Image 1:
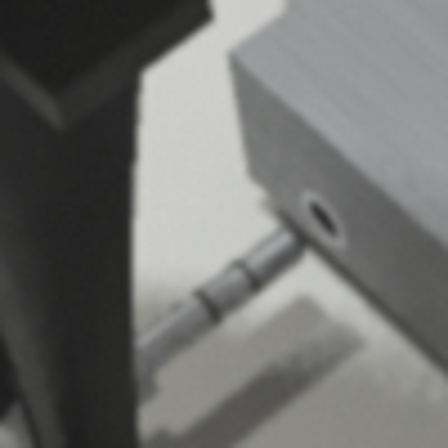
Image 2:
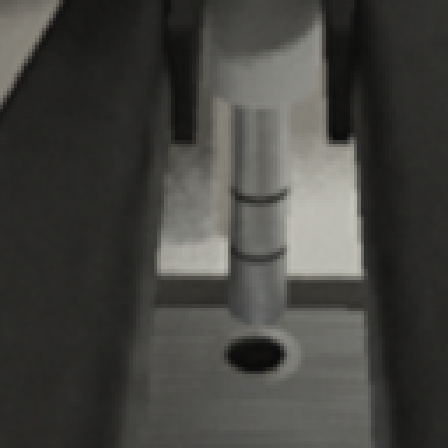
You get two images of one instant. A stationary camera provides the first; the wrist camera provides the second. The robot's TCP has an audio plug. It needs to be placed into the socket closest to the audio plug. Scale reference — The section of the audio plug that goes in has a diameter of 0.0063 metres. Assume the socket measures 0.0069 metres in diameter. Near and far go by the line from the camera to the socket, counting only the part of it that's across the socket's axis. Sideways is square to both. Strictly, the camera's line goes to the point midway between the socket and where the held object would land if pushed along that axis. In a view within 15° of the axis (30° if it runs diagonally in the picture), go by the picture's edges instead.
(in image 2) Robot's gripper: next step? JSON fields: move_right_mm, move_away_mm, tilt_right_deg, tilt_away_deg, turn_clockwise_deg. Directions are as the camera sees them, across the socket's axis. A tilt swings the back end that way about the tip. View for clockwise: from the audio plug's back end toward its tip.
{"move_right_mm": 0.0, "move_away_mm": 0.0, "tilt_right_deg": 0, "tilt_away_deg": 0, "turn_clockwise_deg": 0}
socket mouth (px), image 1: (324, 219)
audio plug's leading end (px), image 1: (294, 241)
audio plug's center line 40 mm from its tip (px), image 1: (77, 404)
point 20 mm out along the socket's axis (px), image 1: (219, 298)
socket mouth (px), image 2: (255, 354)
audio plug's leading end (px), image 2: (256, 313)
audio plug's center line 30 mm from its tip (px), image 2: (260, 78)
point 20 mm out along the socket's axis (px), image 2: (258, 204)
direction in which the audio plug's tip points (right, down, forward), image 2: [-0.02, 0.90, 0.44]
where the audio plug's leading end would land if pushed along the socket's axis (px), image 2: (255, 354)
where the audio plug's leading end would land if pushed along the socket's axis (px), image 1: (324, 219)
